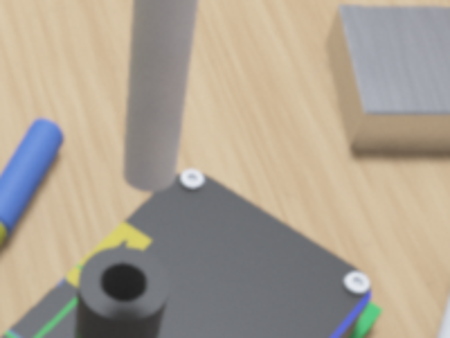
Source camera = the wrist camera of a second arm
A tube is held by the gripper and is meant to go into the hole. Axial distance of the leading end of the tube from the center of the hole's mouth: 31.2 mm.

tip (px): [148, 172]
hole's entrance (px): [123, 282]
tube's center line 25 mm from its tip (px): [160, 49]
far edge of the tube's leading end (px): [151, 154]
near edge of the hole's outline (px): [120, 301]
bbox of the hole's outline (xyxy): [99, 262, 147, 302]
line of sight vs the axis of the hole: 37 deg
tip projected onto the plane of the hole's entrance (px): [132, 278]
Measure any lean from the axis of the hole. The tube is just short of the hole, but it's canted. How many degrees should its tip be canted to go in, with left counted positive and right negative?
+3°
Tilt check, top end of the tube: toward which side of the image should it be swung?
Right
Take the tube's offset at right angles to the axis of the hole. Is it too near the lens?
No
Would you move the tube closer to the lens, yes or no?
Yes
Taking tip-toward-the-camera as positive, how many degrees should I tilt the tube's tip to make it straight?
-3 degrees
